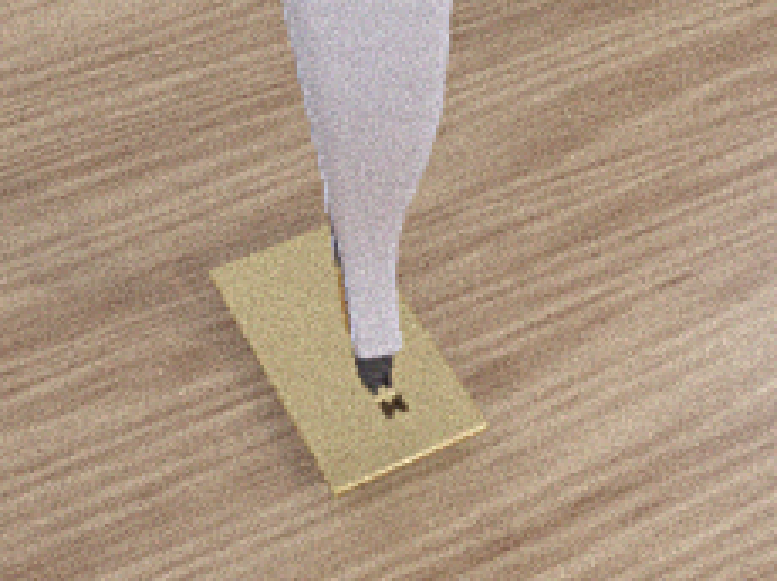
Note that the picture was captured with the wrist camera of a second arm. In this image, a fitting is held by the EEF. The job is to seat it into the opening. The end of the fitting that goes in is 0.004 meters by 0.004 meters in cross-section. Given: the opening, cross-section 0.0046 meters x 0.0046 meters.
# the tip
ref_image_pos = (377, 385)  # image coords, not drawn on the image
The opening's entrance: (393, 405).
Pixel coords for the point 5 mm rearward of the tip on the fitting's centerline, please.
(375, 367)
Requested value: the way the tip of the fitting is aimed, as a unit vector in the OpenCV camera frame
[0.00, 0.51, 0.86]
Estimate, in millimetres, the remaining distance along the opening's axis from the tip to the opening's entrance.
10.0 mm
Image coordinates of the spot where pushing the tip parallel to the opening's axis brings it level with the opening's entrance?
(380, 418)
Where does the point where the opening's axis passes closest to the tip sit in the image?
(390, 371)
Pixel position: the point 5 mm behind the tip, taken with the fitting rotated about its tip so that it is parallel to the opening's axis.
(375, 367)
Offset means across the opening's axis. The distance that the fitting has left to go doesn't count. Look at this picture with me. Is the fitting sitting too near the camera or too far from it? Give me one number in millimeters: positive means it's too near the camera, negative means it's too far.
+2.7 mm
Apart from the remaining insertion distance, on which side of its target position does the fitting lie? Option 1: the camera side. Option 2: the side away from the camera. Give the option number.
1
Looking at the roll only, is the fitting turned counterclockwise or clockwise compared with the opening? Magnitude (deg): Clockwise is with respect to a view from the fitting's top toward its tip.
Unclear from this view: probably between 1° counterclockwise and 46° counterclockwise. I'd look again from closer, or from another side.
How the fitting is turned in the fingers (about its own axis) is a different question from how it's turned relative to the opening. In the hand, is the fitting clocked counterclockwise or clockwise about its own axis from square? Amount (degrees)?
Unclear from this view: probably between 12° counterclockwise and 56° counterclockwise. A closer look or another angle would help.
